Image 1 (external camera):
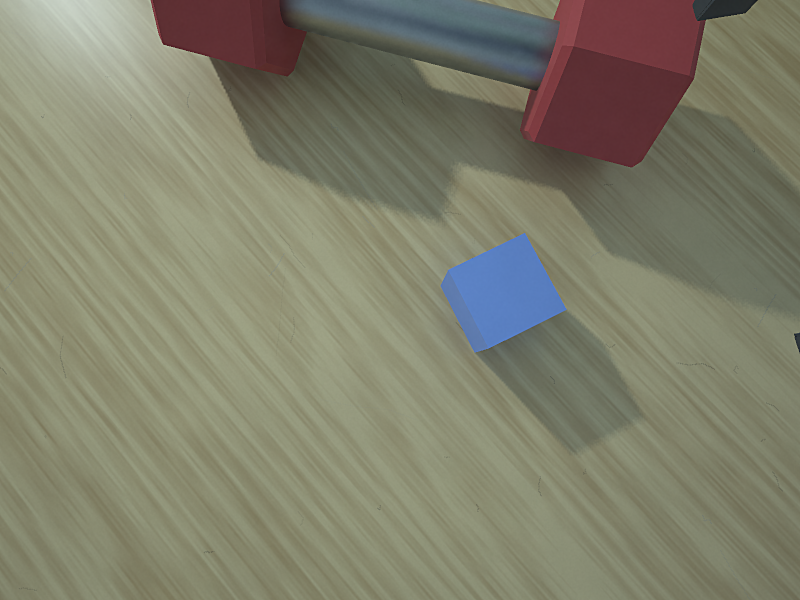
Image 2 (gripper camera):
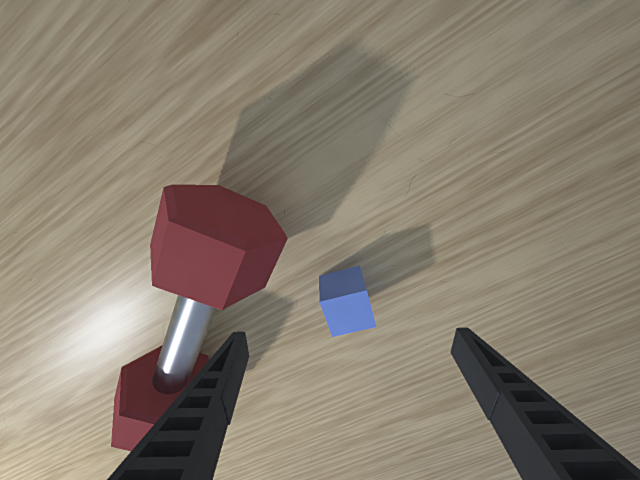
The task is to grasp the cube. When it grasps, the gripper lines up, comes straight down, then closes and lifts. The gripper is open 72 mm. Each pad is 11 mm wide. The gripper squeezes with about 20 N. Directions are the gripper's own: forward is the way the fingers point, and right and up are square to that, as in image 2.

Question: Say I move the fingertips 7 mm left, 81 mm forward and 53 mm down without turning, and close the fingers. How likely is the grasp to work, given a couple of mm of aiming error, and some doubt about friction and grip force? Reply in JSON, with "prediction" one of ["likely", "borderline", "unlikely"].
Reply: {"prediction": "likely"}

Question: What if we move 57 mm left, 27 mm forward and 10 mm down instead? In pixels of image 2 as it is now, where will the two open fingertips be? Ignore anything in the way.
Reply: (139, 318) and (297, 315)

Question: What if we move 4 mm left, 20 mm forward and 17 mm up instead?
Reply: (244, 271) and (429, 268)

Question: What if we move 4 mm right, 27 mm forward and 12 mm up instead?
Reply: (269, 273) and (440, 270)

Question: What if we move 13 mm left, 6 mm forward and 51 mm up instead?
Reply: (183, 197) and (431, 193)
